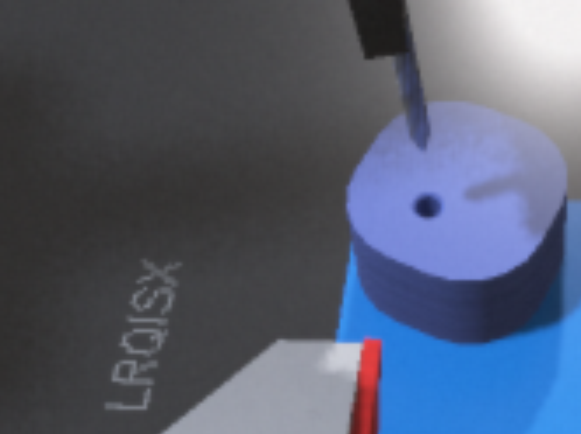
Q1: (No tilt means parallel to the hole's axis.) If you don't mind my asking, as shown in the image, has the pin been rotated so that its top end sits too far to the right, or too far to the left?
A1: Its top end sits 4° too far to the left.
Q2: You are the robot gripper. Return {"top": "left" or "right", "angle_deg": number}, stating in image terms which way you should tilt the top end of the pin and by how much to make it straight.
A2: {"top": "right", "angle_deg": 4}
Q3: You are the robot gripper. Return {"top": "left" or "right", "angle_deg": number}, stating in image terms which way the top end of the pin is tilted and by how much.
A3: {"top": "left", "angle_deg": 4}
